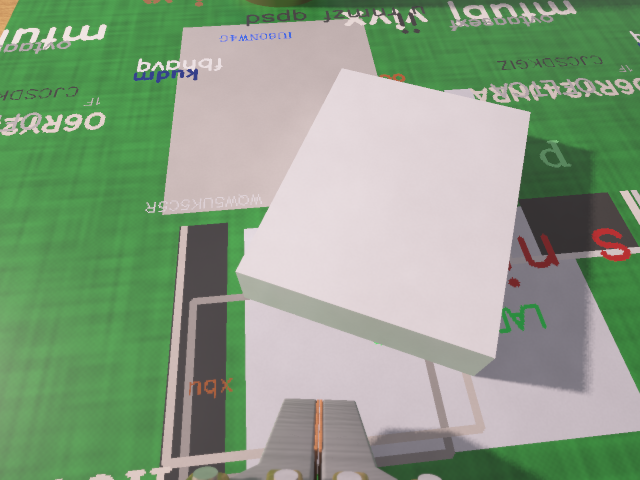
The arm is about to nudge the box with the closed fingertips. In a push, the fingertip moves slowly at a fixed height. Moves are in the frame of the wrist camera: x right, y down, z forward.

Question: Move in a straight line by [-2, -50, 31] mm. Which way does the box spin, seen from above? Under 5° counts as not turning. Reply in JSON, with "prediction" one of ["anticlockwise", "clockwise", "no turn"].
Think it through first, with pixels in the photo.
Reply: The push goes from [318, 428] to [315, 255].
In the photo, it goes mostly up.
The center of mass is at [397, 198]. Projected to the push's height, it's at [399, 192].
The push's line passes left of the center of mass.
Pushing up, left of the center of mass, turns it clockwise.
Answer: {"prediction": "clockwise"}
